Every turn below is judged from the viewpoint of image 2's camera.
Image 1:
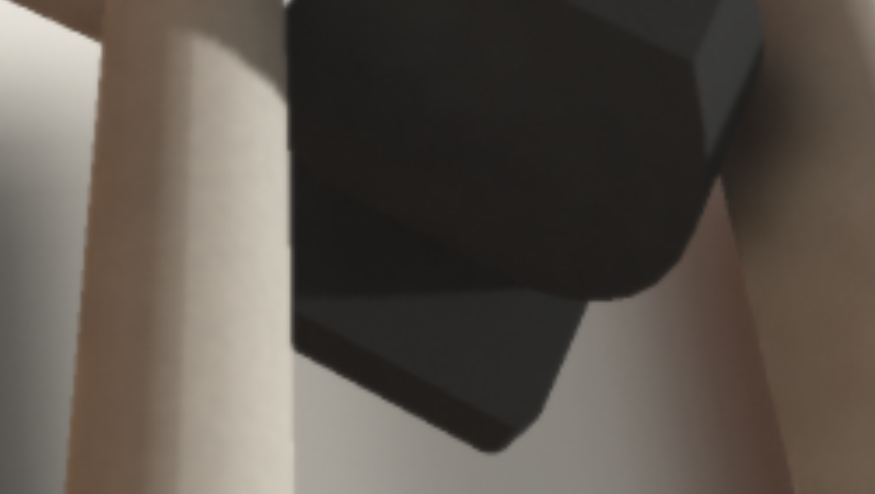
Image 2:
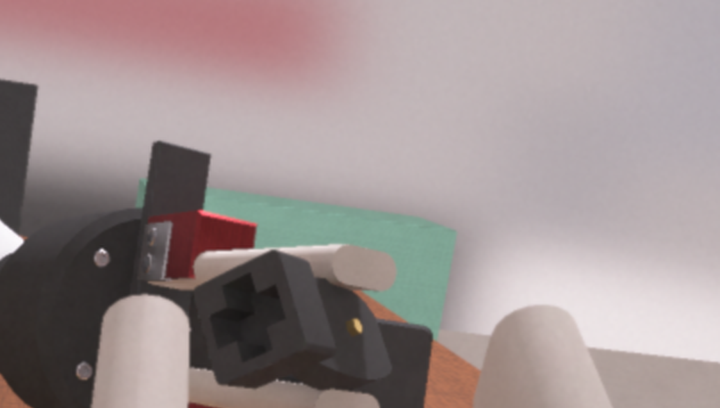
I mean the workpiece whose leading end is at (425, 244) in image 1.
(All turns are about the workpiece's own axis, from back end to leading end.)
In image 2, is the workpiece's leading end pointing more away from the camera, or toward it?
Toward
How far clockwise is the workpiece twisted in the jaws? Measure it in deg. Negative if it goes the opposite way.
-27
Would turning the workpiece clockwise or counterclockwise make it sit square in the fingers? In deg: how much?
Clockwise, 27°
